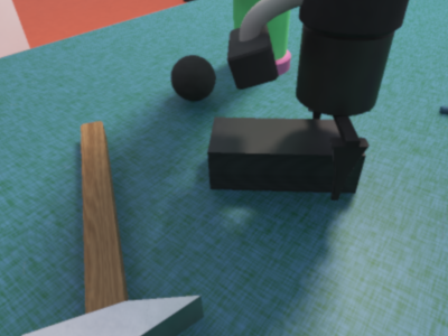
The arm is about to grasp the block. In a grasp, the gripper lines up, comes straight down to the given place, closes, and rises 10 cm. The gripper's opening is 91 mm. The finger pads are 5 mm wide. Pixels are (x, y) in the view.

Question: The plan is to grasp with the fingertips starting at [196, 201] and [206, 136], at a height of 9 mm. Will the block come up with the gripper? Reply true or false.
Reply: false
